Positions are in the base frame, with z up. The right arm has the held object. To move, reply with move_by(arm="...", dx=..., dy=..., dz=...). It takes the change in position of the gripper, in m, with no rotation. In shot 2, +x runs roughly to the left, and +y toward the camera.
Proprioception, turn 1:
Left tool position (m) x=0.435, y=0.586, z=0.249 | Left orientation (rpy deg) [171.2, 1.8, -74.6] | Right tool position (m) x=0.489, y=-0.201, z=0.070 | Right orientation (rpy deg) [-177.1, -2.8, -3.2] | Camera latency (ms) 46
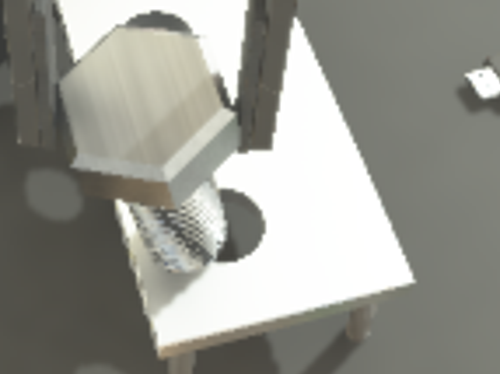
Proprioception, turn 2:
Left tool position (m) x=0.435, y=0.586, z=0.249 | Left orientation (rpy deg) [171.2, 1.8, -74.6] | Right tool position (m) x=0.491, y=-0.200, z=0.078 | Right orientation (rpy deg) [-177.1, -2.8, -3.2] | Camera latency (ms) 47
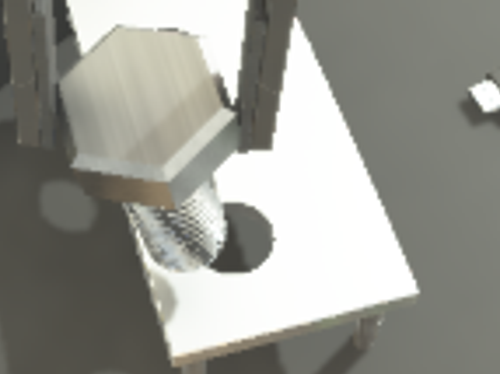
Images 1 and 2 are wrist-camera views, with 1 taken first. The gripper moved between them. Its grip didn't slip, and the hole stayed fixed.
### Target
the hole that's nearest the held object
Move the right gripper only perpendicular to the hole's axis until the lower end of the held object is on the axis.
move_by(arm="right", dx=-0.009, dy=-0.004, dz=0.000)
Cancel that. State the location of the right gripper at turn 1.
x=0.489, y=-0.201, z=0.070
